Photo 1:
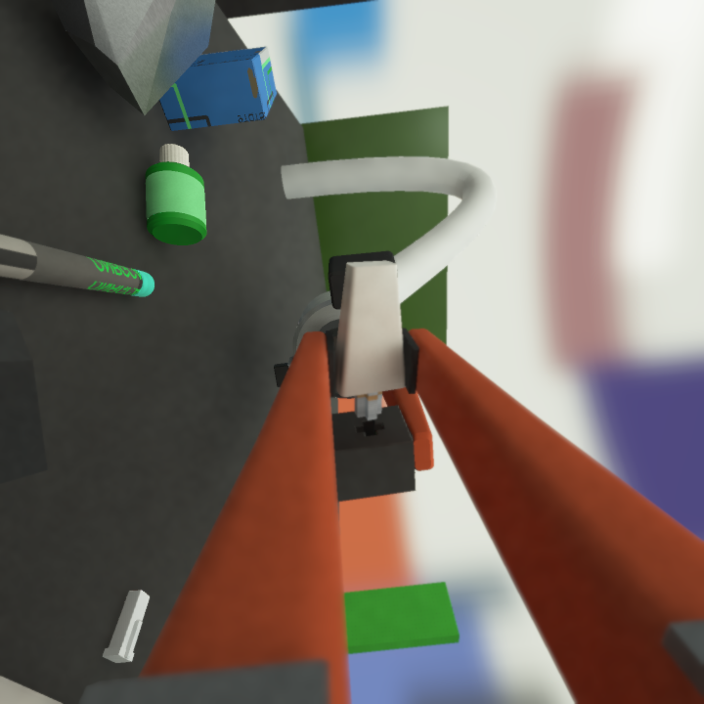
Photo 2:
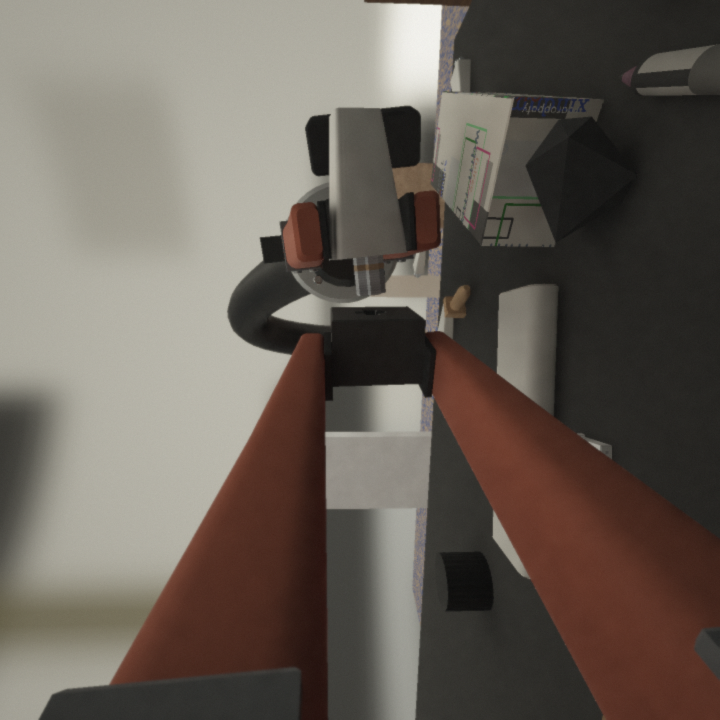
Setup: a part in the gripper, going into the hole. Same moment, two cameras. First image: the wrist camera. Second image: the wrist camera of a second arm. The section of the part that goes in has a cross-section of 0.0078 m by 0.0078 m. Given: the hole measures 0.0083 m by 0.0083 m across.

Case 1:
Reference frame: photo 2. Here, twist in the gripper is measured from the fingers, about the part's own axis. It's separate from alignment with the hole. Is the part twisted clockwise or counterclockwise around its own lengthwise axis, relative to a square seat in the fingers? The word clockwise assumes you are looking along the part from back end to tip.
counterclockwise

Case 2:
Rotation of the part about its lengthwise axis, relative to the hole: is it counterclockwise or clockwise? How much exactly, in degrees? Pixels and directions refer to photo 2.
counterclockwise, 13°

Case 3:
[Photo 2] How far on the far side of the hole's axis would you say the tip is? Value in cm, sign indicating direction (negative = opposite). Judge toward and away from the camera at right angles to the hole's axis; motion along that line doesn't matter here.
0.00

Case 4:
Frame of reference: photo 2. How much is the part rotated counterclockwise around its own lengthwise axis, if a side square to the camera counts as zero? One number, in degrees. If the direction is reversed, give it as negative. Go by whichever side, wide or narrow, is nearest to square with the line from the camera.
19
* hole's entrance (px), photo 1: (369, 427)
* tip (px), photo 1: (367, 413)
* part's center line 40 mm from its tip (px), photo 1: (370, 283)
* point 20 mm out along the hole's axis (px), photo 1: (363, 368)
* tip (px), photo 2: (371, 294)
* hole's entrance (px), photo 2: (370, 312)
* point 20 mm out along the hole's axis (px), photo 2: (371, 238)
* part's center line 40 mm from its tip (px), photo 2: (357, 135)
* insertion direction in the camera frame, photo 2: [0.00, 0.95, 0.30]
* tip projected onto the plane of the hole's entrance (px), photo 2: (371, 312)
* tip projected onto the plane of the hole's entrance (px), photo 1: (369, 427)
